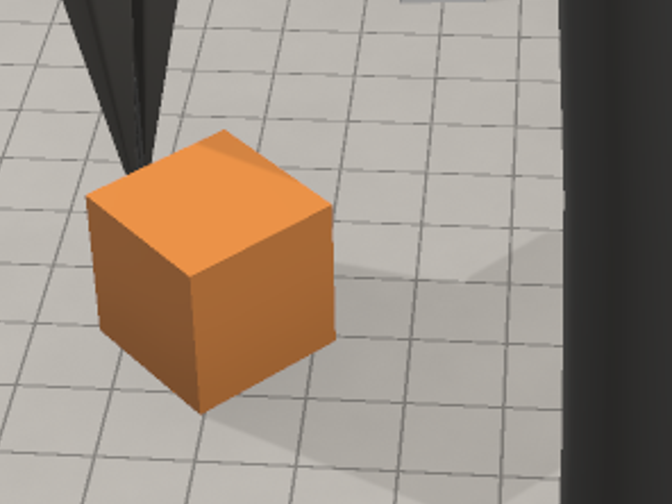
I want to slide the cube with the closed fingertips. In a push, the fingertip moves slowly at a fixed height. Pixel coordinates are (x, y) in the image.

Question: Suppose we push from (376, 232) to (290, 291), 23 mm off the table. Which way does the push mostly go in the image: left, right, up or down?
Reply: left

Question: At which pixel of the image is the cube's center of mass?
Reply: (212, 269)

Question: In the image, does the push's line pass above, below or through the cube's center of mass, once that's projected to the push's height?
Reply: Below it

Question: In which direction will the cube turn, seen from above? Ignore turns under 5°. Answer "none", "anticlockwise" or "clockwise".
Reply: clockwise
